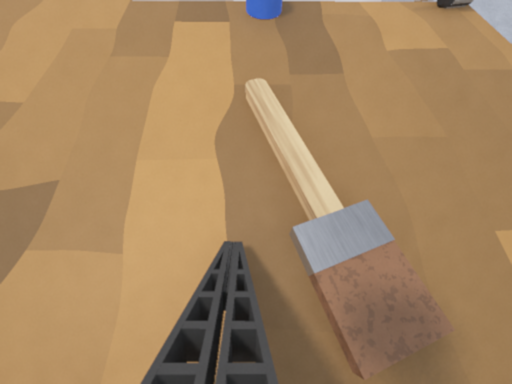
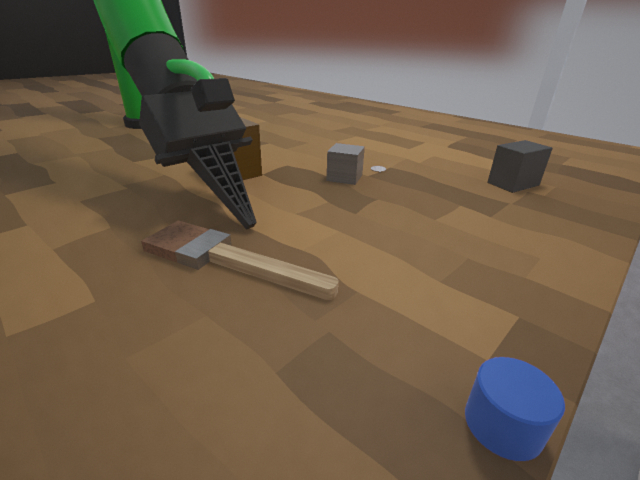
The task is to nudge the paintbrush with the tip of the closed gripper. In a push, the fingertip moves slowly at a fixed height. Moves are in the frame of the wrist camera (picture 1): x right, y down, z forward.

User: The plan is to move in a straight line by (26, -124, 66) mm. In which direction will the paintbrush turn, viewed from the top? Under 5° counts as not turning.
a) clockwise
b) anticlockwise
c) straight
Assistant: a

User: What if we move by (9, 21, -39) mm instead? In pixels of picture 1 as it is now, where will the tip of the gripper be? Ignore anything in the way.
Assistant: (246, 332)

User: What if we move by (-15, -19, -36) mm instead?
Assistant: (184, 226)
